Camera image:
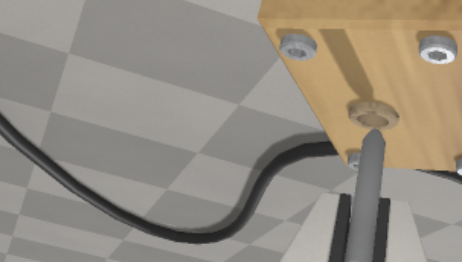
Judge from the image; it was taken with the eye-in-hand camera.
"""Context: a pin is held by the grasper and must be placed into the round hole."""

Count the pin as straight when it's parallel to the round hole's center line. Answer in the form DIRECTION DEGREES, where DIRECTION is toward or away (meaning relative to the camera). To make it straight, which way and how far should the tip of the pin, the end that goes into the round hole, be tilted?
toward 30
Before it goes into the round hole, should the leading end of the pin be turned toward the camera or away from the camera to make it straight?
toward
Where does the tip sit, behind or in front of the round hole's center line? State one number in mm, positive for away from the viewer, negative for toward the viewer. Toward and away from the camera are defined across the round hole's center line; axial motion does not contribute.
0.0
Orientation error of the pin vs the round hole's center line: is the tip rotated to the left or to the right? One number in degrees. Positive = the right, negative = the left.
0
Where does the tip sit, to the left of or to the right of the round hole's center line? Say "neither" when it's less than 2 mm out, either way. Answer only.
neither
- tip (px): [375, 134]
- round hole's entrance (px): [372, 120]
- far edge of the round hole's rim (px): [372, 127]
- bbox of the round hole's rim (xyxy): [357, 113, 388, 127]
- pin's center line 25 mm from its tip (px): [360, 245]
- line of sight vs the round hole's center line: 67°
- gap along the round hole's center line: 2.4 mm
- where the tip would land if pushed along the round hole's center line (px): [376, 121]
